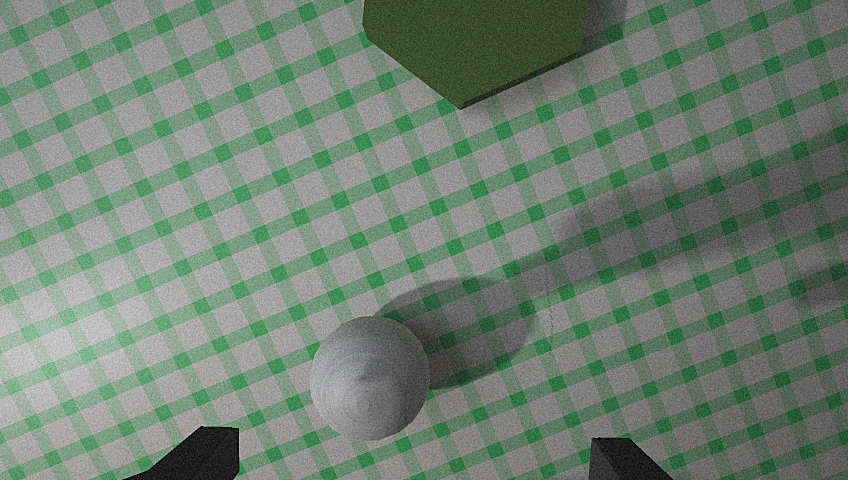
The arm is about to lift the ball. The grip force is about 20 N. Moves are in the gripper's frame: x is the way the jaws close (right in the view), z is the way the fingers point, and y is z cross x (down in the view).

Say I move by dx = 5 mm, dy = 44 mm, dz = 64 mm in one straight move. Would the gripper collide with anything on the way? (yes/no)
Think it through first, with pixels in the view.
Path of the gripper's tip: [414, 453] to [429, 462]
Height above the table: 58 mm to -6 mm
After 72 mm, a finger hits the table at [534, 477].
Answer: yes
